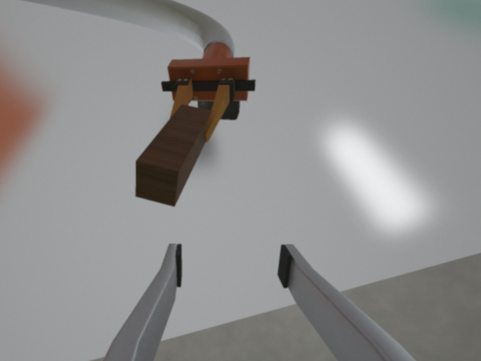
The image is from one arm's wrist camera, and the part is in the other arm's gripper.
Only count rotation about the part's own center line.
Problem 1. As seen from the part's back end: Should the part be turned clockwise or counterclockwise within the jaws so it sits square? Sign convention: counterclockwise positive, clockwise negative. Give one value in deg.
-11.7

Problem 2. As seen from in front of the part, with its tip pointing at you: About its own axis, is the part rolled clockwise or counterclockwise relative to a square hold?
Clockwise

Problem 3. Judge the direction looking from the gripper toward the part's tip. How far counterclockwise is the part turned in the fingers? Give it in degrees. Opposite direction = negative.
11.7

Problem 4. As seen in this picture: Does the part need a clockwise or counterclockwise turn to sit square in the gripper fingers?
Counterclockwise
